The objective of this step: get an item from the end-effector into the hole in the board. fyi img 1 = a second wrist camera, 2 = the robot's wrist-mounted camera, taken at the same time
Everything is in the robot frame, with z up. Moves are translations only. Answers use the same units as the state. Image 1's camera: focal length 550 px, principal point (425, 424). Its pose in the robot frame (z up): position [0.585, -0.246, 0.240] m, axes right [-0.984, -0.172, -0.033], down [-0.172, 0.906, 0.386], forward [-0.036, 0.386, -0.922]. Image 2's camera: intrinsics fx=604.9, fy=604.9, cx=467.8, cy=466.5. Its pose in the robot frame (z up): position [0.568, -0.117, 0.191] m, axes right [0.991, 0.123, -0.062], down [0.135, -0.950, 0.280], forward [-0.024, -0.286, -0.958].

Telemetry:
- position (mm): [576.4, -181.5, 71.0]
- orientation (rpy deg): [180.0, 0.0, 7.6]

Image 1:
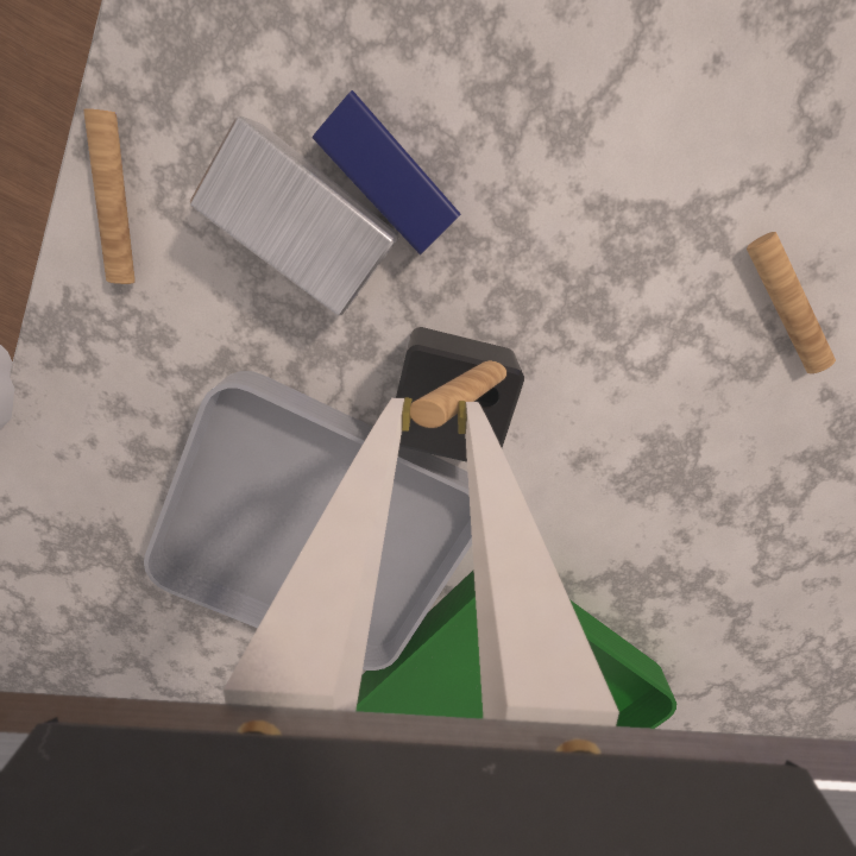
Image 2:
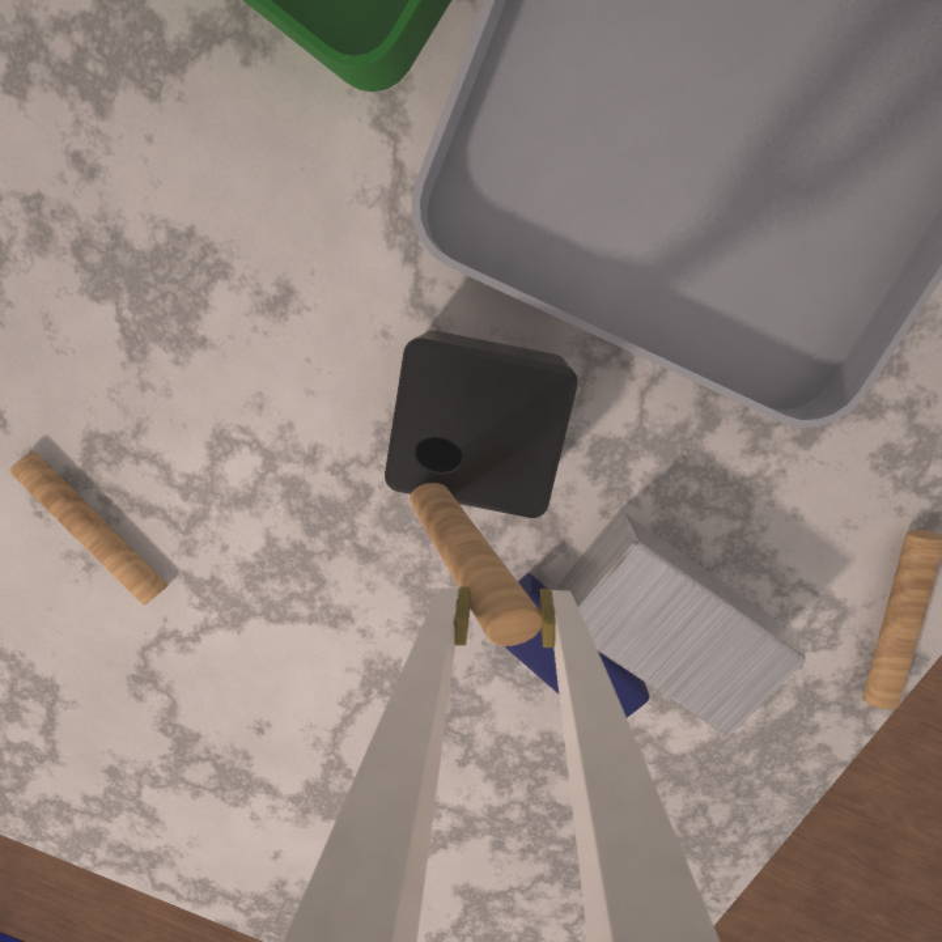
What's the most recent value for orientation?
[180.0, 0.0, 7.6]
